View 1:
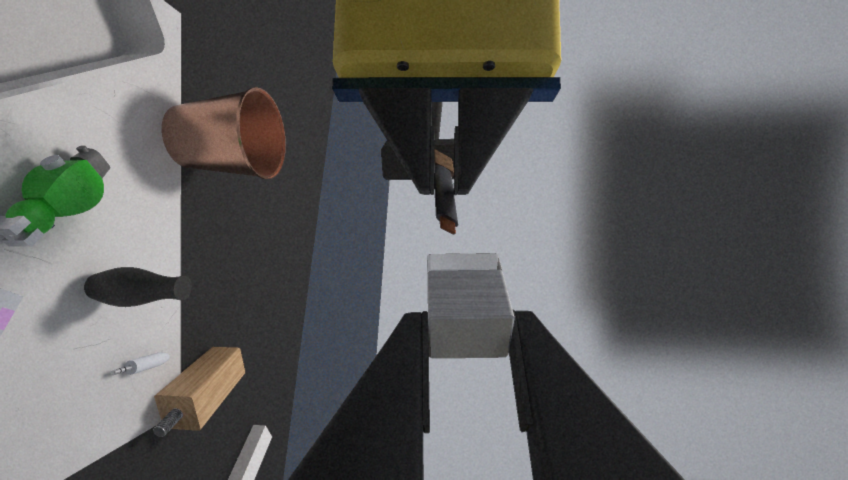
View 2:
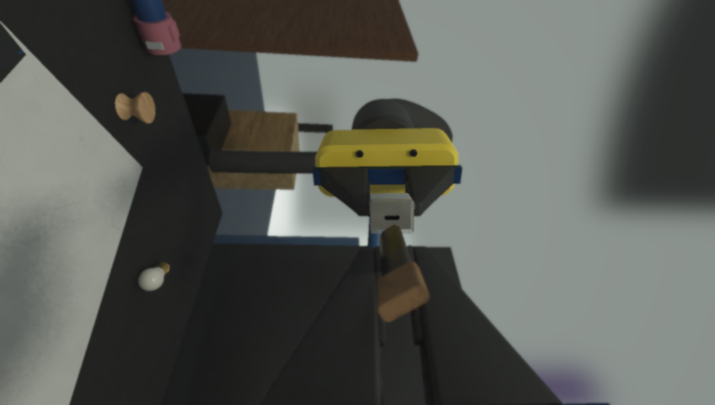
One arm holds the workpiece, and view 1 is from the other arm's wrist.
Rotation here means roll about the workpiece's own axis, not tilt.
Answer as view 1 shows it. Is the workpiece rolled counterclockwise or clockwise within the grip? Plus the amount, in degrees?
31 deg clockwise

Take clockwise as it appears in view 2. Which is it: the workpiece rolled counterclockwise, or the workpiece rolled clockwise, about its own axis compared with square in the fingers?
Counterclockwise
